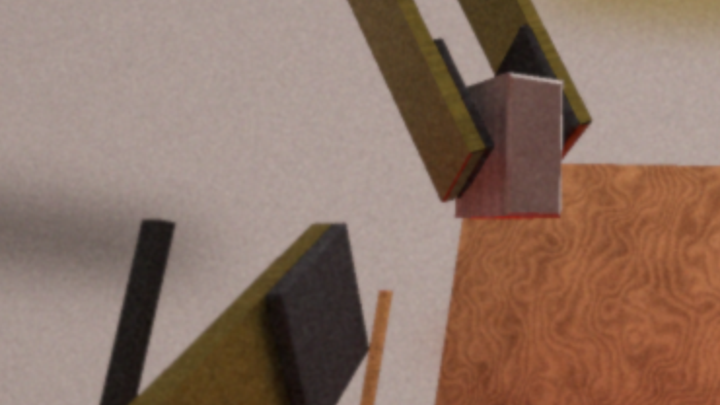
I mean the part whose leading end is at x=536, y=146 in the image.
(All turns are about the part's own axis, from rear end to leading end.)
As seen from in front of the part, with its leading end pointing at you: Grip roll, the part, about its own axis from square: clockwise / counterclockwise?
Clockwise
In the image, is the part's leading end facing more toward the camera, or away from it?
Toward
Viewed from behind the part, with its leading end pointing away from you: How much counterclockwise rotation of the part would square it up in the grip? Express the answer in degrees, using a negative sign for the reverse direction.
-18
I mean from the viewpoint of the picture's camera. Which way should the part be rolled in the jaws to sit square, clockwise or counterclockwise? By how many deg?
Counterclockwise, 18°
